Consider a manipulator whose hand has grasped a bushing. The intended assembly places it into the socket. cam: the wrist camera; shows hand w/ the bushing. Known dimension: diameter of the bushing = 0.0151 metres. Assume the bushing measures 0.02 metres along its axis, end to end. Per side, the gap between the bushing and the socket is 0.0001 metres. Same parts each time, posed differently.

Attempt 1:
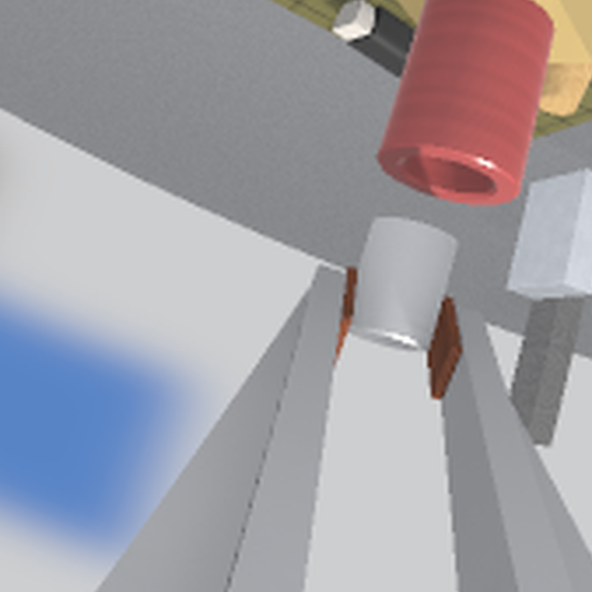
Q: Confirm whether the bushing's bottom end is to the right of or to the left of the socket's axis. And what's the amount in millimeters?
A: 2.6 mm left
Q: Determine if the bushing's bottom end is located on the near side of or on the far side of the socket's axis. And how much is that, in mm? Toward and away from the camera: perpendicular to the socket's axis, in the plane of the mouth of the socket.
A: 13.8 mm to the far side
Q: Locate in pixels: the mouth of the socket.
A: (447, 178)
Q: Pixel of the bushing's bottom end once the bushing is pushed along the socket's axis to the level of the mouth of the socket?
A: (424, 199)

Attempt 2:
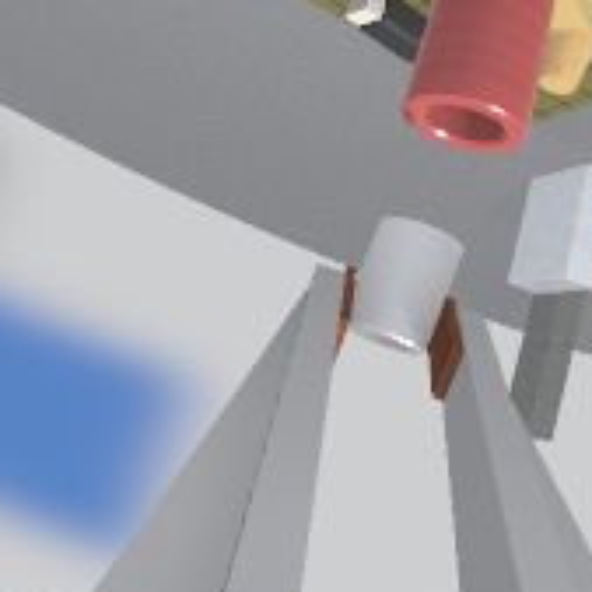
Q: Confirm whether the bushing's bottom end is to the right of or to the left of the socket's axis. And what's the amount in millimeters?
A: 1.9 mm left
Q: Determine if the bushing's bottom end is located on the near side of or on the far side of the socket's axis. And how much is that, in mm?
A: 0.2 mm to the near side
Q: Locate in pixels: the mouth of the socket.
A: (463, 126)
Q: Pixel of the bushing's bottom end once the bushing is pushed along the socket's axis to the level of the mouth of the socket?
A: (453, 123)

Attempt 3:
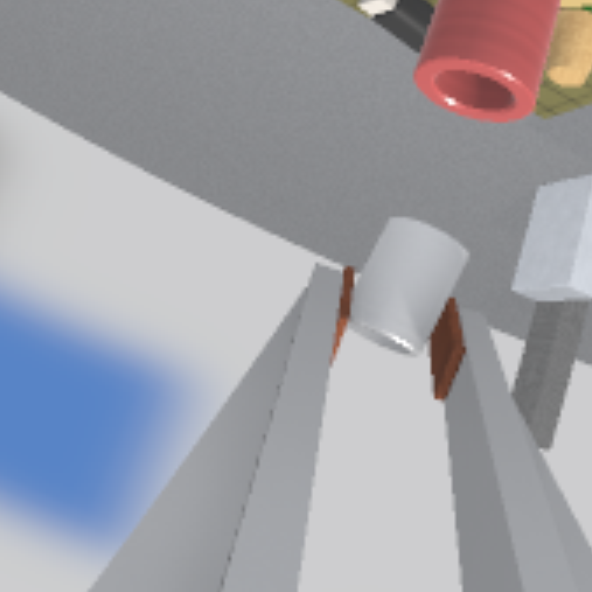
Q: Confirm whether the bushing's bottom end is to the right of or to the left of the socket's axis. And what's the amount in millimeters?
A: 0.0 mm
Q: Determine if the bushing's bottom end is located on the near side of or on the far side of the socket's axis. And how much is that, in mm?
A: 0.0 mm
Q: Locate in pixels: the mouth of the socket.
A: (473, 93)
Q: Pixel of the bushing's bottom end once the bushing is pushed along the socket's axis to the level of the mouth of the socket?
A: (473, 93)

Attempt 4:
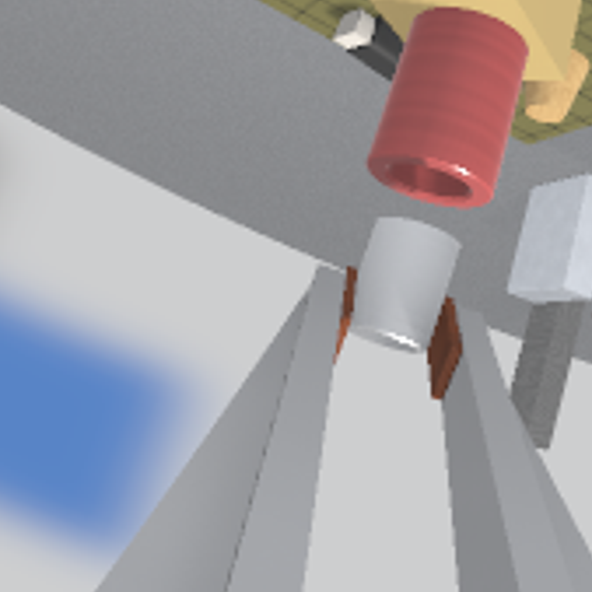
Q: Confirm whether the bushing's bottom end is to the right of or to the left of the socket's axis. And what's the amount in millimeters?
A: 0.9 mm right
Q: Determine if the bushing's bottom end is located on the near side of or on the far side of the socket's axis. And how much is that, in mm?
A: 1.7 mm to the near side
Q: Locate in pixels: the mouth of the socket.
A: (428, 183)
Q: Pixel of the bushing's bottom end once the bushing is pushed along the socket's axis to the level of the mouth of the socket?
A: (433, 181)

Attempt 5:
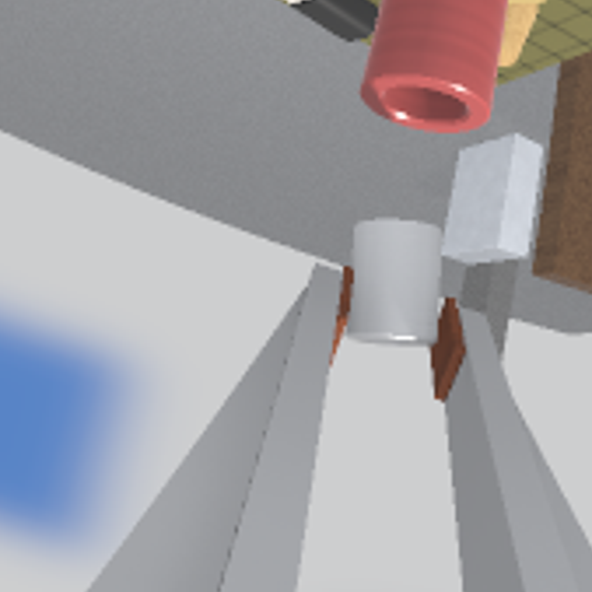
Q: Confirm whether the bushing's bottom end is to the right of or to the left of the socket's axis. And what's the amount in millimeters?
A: 0.0 mm
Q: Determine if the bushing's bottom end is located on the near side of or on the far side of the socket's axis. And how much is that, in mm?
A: 4.1 mm to the far side
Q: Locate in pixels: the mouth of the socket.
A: (424, 107)
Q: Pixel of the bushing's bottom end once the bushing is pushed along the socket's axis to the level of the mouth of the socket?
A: (422, 115)
